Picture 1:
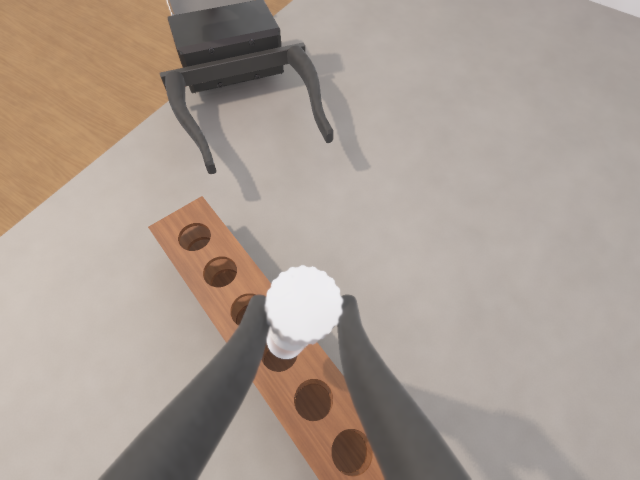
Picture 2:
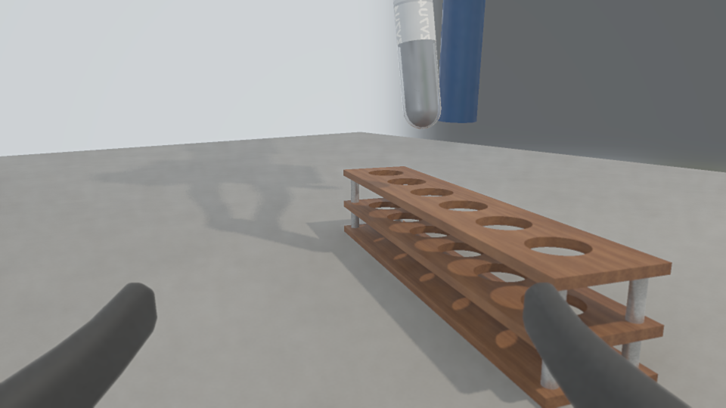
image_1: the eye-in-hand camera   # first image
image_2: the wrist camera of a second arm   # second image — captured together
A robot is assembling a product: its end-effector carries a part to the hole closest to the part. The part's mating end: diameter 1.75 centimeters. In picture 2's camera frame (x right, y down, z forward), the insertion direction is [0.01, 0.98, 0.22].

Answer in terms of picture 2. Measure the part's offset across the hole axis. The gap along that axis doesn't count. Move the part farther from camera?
No
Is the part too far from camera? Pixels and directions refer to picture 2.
Yes
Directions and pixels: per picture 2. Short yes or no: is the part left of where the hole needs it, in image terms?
Yes
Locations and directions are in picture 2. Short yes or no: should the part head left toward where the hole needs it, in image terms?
No
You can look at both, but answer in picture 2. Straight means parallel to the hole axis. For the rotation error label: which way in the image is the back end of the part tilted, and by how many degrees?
Left, 6°
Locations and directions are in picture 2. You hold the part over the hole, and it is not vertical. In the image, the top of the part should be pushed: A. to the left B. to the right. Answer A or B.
B
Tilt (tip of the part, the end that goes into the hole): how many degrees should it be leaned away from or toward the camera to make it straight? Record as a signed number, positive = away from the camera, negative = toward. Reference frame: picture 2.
6°
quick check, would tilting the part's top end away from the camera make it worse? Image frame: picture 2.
yes
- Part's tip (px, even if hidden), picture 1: (285, 341)
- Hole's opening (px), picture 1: (279, 352)
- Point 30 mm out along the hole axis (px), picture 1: (275, 339)
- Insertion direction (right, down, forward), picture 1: [-0.03, 0.47, 0.88]
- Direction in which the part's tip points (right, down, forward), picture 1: [-0.16, 0.39, 0.91]
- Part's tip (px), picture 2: (423, 128)
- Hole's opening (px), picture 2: (431, 192)
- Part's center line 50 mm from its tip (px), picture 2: (414, 17)
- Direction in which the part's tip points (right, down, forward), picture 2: [0.10, 0.99, 0.10]
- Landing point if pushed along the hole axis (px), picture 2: (422, 191)
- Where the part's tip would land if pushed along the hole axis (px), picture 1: (287, 354)
